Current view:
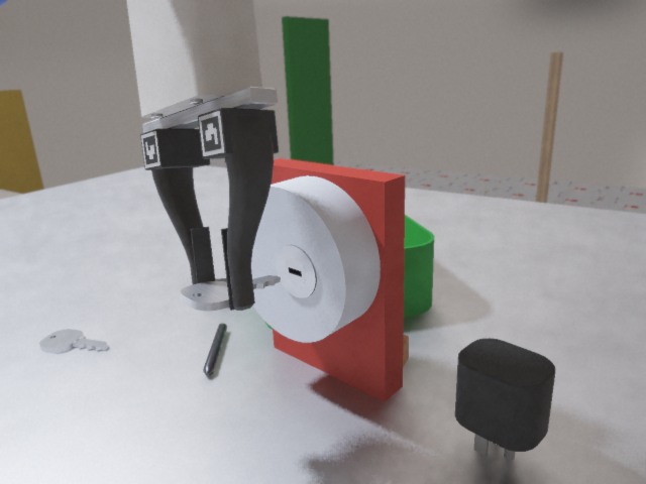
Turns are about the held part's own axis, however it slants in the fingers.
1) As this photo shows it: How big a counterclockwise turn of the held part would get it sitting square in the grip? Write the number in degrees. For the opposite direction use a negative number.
11
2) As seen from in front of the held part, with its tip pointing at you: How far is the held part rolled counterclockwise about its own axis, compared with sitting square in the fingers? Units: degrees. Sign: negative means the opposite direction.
11
